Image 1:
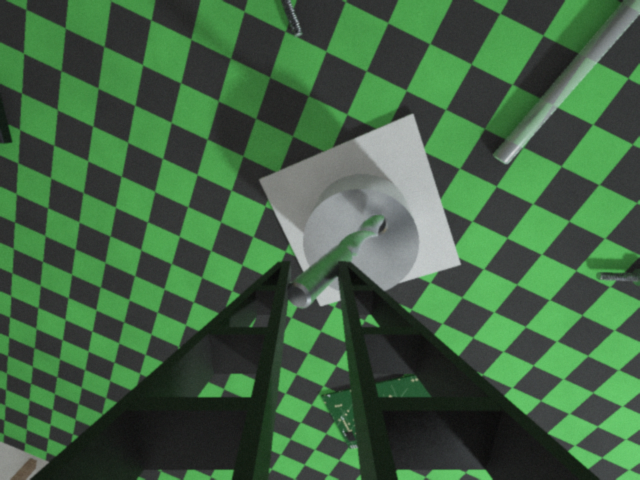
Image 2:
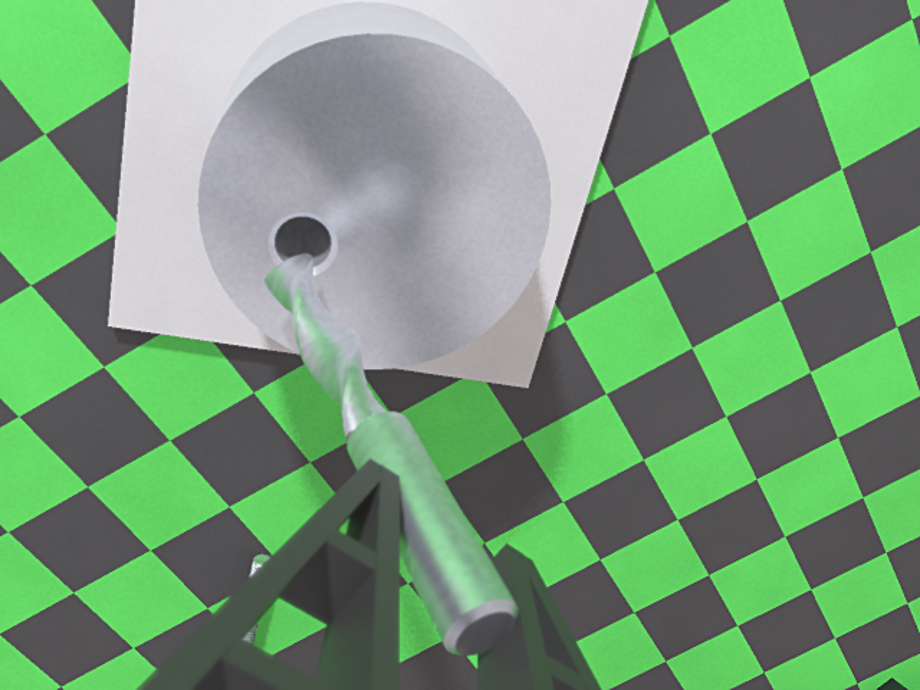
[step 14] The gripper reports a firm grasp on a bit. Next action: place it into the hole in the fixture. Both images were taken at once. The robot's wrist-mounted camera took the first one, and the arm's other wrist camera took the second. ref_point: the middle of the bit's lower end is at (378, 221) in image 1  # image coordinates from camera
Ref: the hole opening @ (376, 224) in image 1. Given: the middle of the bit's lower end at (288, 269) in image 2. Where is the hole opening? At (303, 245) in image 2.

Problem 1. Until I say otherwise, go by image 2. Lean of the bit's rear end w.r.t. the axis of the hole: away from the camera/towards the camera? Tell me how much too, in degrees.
Away, 10°

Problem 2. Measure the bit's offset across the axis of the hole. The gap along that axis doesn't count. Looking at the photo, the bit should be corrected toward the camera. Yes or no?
Yes
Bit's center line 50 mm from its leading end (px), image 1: (333, 263)
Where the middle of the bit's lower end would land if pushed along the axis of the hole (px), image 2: (289, 258)
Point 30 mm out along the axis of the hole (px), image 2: (299, 321)
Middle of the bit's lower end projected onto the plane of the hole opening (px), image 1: (377, 218)

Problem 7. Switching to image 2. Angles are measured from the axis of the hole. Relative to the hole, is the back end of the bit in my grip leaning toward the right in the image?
Yes
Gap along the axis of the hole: 5.0 mm
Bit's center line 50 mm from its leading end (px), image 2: (399, 474)
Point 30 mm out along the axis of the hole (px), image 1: (378, 248)
